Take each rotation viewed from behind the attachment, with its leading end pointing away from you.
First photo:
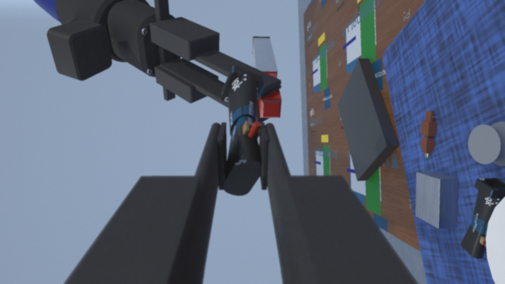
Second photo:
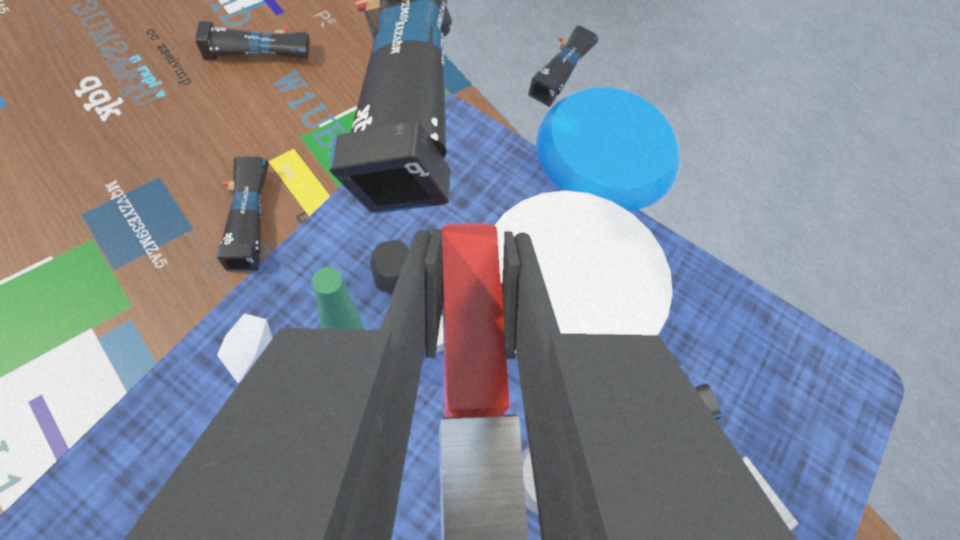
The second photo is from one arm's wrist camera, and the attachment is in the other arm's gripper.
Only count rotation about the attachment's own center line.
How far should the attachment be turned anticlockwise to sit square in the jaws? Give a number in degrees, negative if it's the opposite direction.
+23.5
